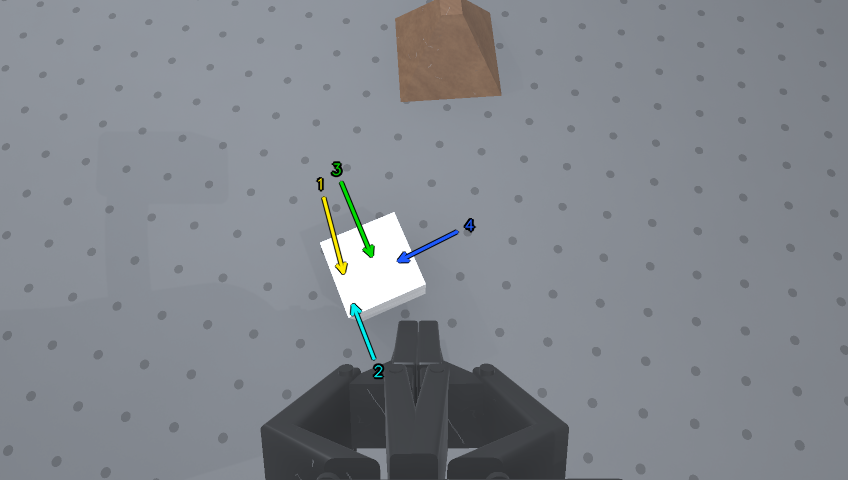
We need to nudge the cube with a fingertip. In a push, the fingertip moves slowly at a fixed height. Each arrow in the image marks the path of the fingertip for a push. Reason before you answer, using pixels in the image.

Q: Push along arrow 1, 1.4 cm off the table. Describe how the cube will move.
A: Center of mass: (376, 270)
Path: (323, 198) to (343, 272)
Looking along the push, its line passes 1.5 cm right of the center of mass.
Pushing on the right turns it counterclockwise.
Answer: It slides, and turns counterclockwise by about 60° (seen from above).
